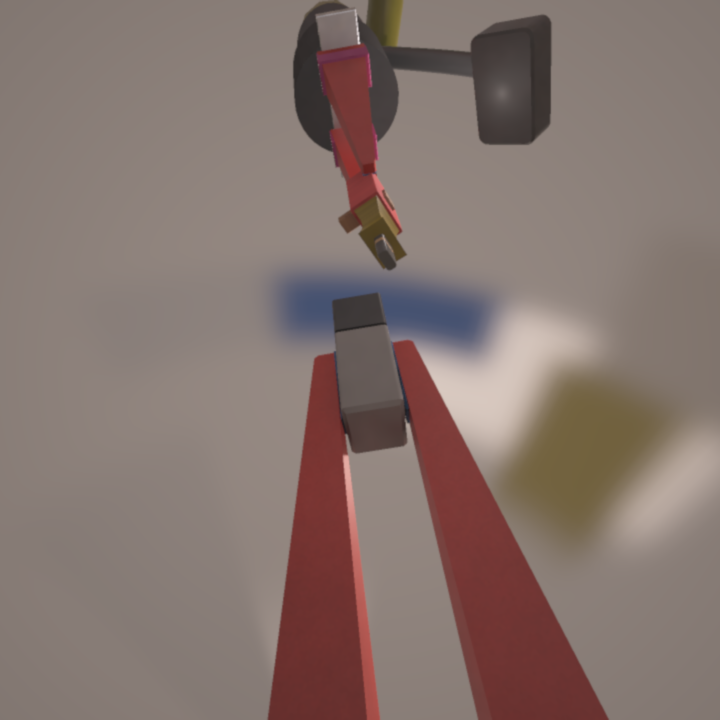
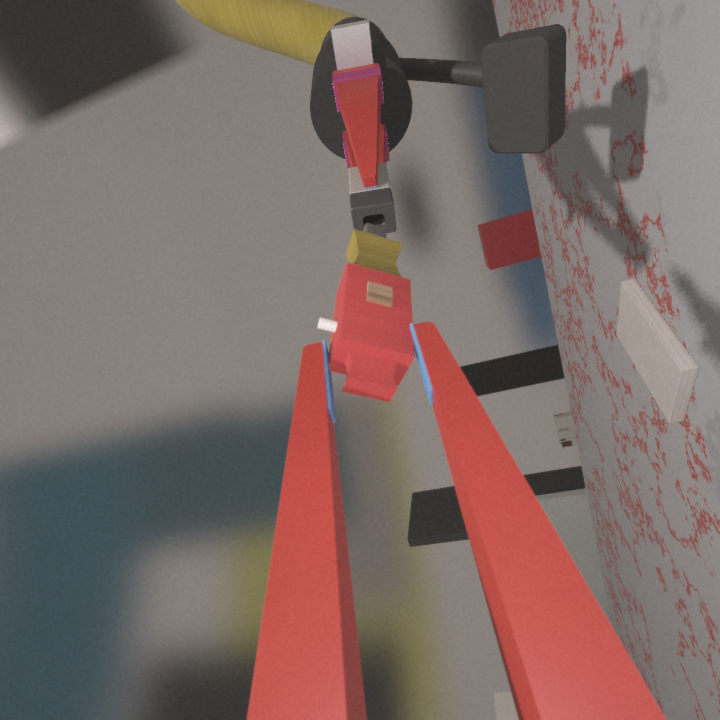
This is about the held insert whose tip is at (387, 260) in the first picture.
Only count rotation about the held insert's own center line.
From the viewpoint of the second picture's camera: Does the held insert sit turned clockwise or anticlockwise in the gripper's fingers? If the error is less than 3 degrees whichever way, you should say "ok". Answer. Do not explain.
clockwise

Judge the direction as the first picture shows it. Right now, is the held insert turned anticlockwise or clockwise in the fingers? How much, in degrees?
anticlockwise, 25 degrees

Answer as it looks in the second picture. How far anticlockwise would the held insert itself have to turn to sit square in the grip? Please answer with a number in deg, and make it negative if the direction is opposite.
25

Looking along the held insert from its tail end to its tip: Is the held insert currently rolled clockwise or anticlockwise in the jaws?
clockwise

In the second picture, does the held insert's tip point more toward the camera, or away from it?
away
